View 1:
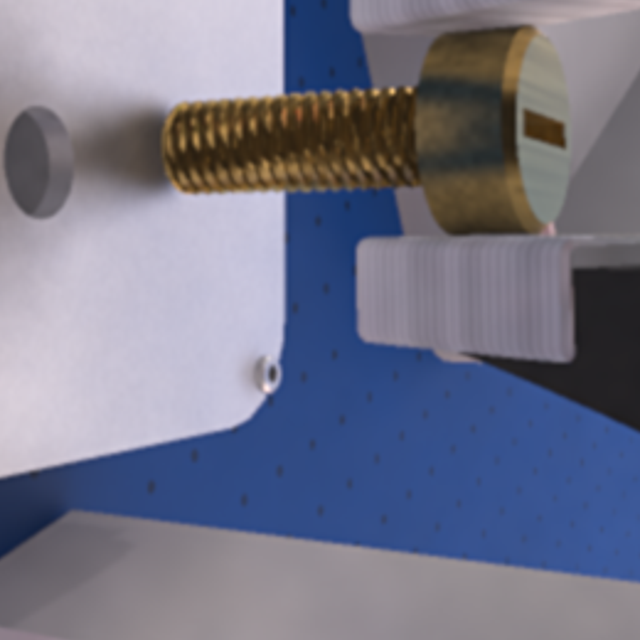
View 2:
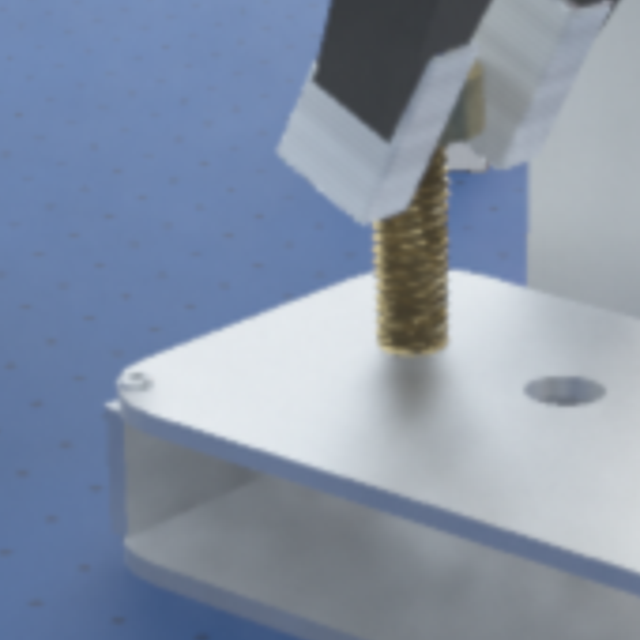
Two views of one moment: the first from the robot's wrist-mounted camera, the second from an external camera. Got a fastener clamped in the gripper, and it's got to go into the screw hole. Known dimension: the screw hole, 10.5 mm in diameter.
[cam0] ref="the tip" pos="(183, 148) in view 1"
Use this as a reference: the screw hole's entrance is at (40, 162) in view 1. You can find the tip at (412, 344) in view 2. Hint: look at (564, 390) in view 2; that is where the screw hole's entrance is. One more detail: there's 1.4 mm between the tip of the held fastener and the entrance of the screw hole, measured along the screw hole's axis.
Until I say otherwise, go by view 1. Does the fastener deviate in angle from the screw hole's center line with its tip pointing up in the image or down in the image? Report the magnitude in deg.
0 deg

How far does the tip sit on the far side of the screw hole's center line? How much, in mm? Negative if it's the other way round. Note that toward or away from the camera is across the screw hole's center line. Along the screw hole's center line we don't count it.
22.7

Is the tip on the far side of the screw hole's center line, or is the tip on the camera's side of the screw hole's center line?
far side

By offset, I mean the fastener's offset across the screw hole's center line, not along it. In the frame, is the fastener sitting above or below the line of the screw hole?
Above

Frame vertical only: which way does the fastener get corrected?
Toward the bottom
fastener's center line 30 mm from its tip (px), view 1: (461, 134)
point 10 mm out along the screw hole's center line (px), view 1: (130, 158)
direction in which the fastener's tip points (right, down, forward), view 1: [-0.84, 0.02, 0.55]
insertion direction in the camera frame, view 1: [-0.82, 0.02, 0.57]
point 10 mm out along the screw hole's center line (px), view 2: (567, 316)
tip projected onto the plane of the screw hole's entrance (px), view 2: (412, 355)
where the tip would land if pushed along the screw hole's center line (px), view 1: (172, 149)

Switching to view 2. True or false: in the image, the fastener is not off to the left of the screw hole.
False

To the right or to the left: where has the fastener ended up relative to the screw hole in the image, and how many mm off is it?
To the left, 19.6 mm
